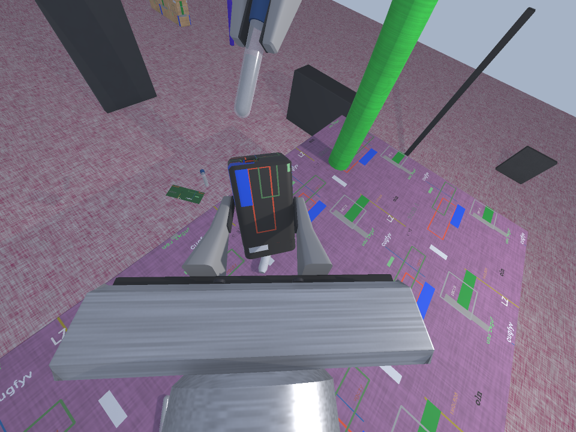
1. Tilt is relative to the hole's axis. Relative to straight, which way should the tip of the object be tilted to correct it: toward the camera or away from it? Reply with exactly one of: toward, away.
away

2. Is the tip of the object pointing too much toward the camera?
Yes

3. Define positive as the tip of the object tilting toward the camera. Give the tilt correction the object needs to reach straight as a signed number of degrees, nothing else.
-5

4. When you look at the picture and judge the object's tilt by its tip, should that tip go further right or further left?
The tip should go further right.

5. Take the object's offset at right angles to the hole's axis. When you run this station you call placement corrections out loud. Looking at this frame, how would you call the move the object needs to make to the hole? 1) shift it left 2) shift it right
2
